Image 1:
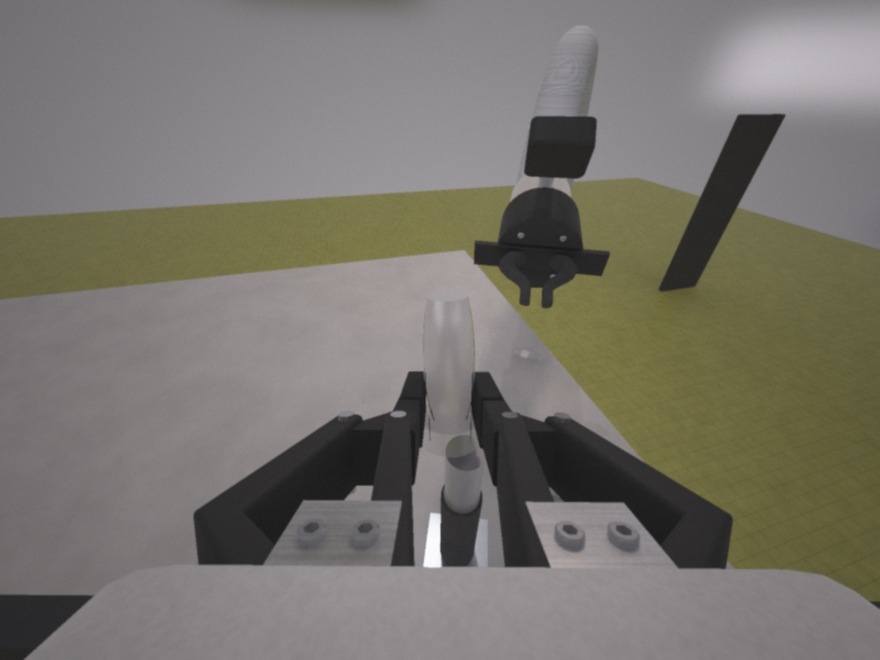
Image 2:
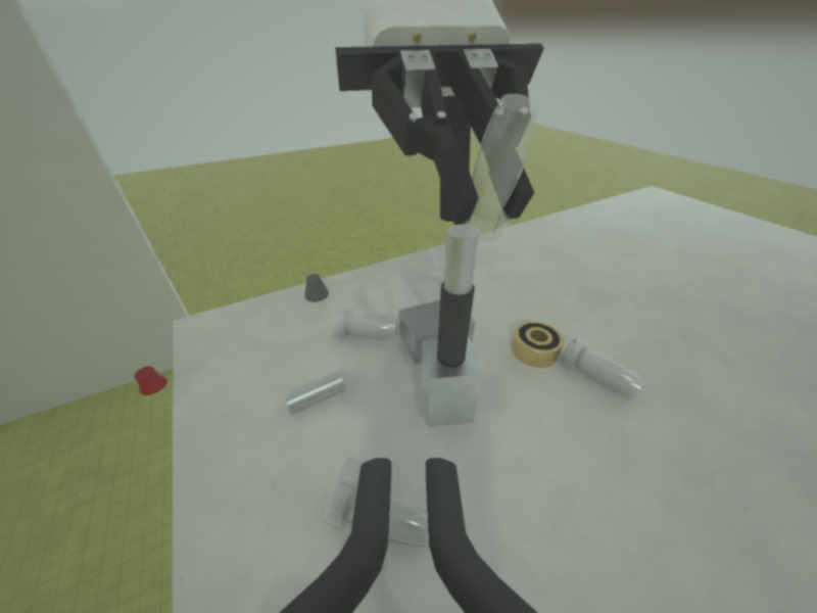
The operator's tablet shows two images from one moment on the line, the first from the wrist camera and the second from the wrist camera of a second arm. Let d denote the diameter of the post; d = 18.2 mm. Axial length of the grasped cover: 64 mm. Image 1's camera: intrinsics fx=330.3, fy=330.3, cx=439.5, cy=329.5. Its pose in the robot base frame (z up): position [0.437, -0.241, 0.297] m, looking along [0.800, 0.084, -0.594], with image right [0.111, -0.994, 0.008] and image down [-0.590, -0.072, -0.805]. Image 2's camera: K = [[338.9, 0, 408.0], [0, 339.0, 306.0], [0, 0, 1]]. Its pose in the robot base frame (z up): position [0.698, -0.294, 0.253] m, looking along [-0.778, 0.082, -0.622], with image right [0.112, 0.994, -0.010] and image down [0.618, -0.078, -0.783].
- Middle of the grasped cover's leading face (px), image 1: [450, 436]
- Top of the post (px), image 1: [465, 452]
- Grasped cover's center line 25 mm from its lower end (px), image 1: [449, 387]
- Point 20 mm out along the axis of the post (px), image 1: [468, 423]
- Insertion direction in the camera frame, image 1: [-0.01, 0.80, 0.59]
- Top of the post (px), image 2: [463, 231]
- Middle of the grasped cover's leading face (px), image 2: [478, 225]
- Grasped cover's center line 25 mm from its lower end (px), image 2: [491, 187]
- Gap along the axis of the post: 5 mm
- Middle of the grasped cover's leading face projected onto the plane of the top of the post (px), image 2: [477, 233]
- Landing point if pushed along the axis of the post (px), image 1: [450, 443]
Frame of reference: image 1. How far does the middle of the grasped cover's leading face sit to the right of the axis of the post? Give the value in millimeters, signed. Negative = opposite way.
-7
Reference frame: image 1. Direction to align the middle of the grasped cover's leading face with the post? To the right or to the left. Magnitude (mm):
7 mm right
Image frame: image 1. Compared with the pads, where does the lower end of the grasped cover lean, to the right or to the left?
Right
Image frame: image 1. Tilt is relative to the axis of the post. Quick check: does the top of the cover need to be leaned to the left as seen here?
No.
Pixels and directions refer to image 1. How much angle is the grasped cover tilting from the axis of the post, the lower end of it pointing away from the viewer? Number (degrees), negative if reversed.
-17
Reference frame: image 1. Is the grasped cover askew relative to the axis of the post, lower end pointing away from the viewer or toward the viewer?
Toward
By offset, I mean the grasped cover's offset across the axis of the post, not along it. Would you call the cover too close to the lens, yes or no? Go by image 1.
No
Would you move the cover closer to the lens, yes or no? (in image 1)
Yes
